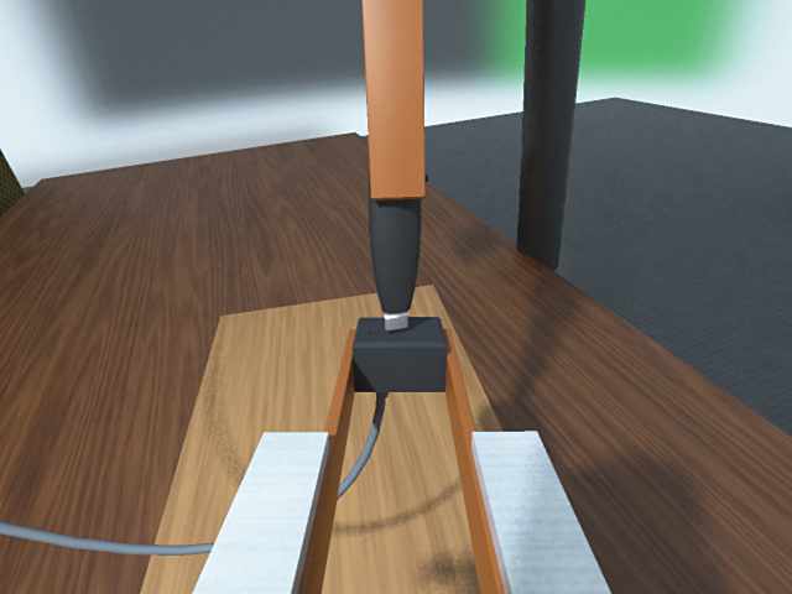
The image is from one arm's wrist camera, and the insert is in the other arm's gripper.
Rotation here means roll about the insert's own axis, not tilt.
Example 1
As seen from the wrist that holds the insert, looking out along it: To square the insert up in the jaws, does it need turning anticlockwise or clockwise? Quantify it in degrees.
20° clockwise
